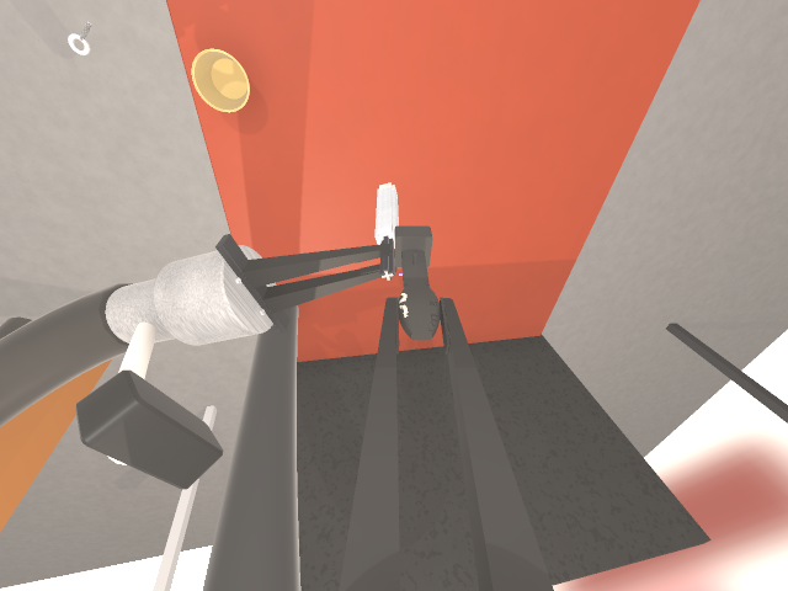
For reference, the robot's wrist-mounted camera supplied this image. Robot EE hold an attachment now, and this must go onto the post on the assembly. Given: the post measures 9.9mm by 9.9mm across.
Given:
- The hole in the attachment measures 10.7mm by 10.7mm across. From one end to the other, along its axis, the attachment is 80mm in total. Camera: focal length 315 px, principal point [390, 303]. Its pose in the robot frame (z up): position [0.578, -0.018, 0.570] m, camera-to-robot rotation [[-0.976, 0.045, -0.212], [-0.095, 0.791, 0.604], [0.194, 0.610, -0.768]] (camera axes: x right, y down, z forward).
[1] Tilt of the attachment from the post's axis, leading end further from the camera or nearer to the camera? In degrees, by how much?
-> 0°

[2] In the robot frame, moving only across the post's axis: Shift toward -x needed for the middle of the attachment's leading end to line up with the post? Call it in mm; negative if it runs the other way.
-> -12.1

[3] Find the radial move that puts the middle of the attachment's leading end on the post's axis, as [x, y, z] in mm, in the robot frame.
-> [12.1, 29.3, -5.1]

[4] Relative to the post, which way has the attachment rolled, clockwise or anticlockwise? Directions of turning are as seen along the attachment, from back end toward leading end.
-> clockwise

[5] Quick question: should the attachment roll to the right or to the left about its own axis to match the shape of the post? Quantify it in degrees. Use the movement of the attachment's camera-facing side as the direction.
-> 16° left

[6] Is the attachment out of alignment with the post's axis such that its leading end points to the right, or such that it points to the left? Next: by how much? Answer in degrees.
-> 0°

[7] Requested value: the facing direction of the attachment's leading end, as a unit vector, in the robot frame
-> [-0.18, -0.10, -0.98]

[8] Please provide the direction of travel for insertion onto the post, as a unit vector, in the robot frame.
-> [-0.18, -0.10, -0.98]

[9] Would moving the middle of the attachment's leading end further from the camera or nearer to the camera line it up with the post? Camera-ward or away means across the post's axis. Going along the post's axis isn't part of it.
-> further

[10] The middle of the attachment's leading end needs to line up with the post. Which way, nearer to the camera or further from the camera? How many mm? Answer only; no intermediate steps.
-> 27.2 mm further

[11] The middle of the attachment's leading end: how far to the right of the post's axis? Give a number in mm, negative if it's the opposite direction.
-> +17.2

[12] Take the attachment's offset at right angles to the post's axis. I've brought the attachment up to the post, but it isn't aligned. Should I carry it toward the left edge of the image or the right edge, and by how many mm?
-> The left edge, 17.2 mm

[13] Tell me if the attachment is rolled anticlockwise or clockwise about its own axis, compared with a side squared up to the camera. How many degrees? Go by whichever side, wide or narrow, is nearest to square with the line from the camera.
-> 9° clockwise

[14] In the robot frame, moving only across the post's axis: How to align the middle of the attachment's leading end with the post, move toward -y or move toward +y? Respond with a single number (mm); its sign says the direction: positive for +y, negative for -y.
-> +29.3

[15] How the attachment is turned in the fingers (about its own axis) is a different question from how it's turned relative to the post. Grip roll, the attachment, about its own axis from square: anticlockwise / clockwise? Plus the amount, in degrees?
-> 0°
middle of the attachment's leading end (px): [411, 241]
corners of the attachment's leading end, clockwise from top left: [394, 225], [430, 225], [427, 255], [394, 255]
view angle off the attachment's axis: 32°
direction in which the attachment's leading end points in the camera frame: [0.00, -0.68, 0.73]
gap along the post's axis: 0.7 mm
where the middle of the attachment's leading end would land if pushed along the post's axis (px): [411, 240]
